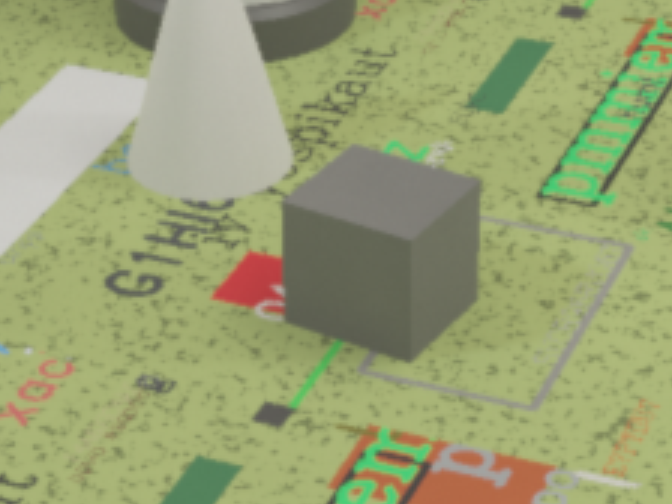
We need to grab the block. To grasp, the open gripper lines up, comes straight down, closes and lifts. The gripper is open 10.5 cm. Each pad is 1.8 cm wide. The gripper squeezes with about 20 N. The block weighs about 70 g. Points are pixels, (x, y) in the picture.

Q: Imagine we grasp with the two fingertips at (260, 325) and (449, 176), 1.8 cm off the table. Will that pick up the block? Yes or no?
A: Yes
